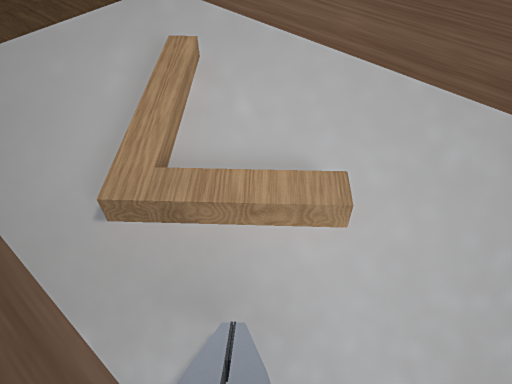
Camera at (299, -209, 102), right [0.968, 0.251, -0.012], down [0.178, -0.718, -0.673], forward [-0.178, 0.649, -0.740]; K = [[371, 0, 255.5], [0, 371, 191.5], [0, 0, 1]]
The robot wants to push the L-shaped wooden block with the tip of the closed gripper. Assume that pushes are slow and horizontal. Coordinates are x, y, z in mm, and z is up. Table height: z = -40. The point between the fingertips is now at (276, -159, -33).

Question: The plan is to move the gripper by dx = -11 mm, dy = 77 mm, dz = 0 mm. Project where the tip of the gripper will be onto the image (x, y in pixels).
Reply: (257, 179)

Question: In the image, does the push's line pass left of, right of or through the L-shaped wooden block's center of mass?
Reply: Right of it

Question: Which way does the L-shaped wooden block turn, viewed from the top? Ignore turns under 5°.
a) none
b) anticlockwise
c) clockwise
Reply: b
